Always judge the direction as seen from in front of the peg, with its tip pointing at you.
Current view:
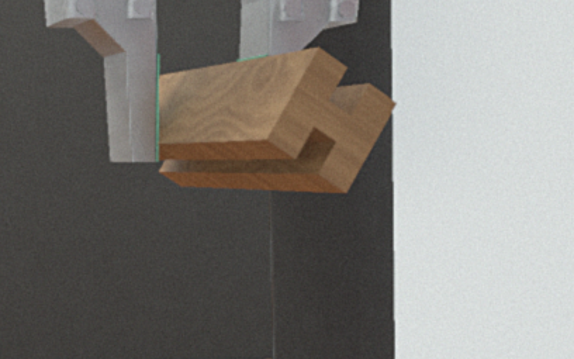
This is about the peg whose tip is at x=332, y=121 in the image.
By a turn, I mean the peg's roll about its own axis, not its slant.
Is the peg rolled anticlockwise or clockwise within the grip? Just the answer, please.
Clockwise
